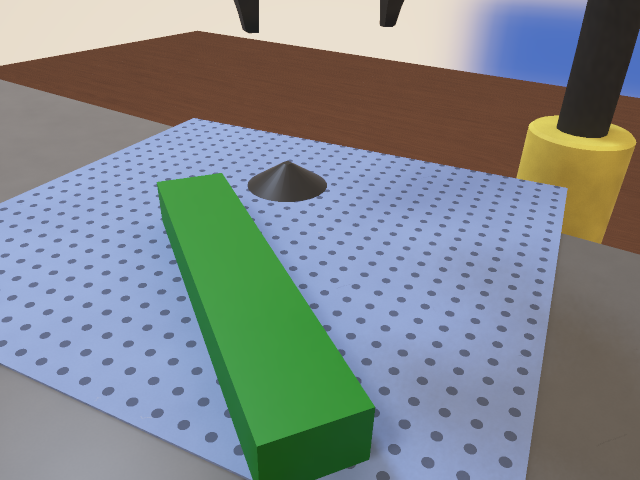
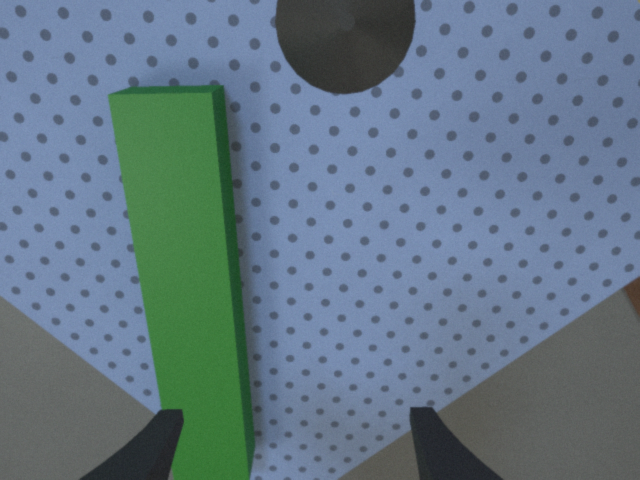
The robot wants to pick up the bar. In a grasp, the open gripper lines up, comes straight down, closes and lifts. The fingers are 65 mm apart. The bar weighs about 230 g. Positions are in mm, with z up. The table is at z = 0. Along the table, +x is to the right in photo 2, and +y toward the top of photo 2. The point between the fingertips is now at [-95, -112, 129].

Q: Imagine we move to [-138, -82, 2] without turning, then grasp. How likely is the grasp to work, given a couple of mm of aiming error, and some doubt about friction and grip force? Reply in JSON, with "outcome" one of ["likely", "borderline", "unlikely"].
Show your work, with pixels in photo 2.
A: Open fingertips: [152, 185] and [285, 183]
Their height above the table: 2 mm
Way in: a finger hits the bar at [135, 207].
Answer: {"outcome": "unlikely"}
